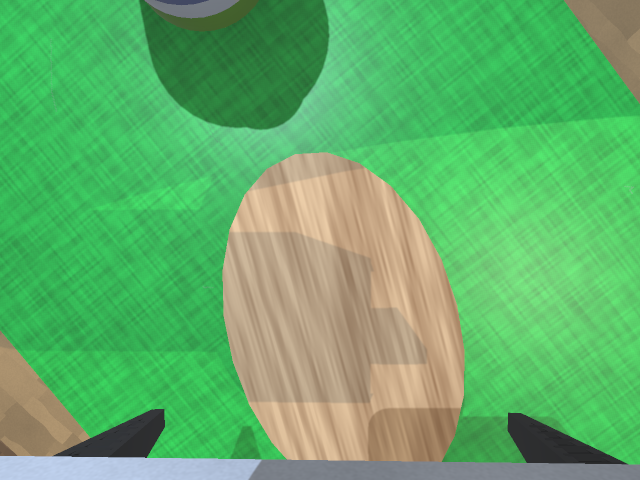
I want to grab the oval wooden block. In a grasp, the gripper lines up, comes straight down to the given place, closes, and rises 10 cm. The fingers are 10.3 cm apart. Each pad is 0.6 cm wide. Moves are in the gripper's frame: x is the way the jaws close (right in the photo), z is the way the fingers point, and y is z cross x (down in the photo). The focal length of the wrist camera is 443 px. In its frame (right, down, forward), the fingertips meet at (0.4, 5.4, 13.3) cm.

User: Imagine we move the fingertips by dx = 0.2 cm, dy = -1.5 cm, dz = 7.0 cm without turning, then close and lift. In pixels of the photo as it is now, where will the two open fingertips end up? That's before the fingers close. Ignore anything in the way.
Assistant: (226, 313) and (453, 313)

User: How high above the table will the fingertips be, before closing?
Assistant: 1.3 cm

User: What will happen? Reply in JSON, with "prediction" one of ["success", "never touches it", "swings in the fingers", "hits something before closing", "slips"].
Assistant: {"prediction": "success"}
